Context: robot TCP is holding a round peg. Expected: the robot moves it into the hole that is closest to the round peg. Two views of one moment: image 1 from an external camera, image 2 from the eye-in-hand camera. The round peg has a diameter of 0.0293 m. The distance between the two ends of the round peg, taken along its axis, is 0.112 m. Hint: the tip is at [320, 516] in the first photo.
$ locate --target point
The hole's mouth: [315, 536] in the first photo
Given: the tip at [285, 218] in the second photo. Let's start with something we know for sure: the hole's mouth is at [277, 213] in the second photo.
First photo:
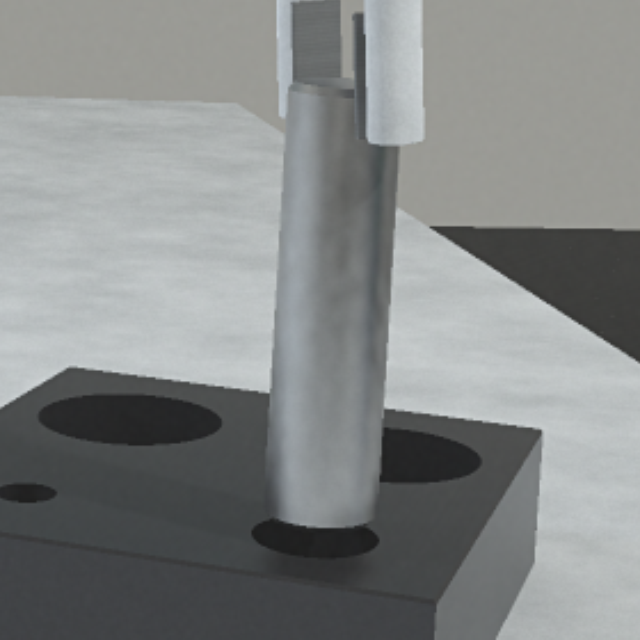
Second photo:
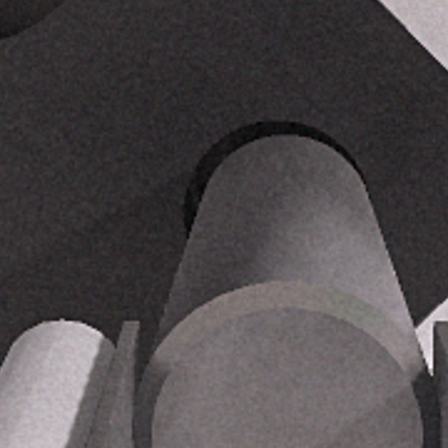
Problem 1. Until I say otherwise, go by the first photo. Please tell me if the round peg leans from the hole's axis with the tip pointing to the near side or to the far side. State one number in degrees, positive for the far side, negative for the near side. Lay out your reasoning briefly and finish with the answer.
If it were straight, the round peg would be seen about 72° from end-on
It's seen about 72° from end-on
Its back end leans 72 - 72 = 0°
Answer: 0
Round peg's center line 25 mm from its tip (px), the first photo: [325, 420]
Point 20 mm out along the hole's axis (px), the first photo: [320, 459]
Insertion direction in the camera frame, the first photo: [-0.06, 1.00, 0.05]
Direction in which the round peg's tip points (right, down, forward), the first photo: [-0.06, 1.00, 0.05]
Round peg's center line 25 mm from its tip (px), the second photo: [285, 248]
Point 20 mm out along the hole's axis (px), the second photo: [276, 235]
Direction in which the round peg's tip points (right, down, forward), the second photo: [0.00, -0.15, 0.99]
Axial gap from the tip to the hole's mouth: 5.5 mm
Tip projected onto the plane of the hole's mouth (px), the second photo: [285, 212]
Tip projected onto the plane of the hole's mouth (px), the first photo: [318, 538]
